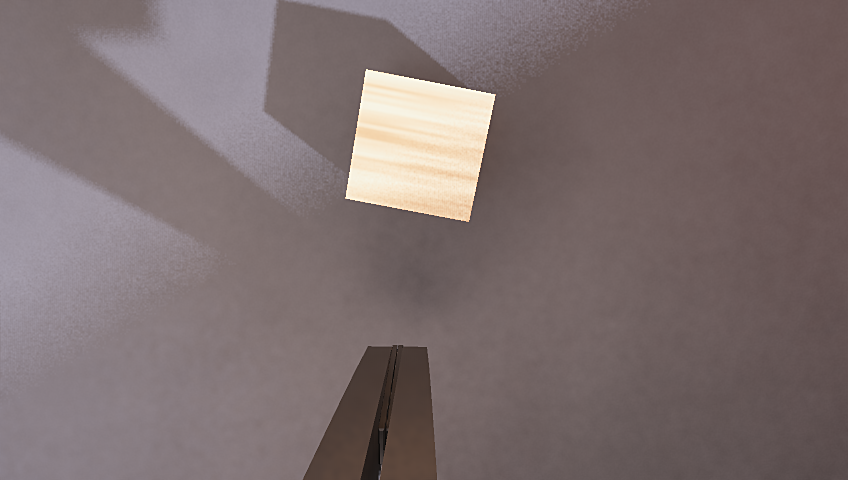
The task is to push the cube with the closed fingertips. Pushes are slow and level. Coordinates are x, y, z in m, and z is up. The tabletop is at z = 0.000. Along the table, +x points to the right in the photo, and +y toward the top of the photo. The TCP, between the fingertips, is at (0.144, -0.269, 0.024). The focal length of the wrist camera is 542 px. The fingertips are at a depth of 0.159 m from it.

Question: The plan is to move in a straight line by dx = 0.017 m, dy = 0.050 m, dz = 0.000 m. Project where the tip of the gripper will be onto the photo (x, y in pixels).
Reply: (458, 188)

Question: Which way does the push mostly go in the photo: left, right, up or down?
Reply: up

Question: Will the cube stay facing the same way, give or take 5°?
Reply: No.
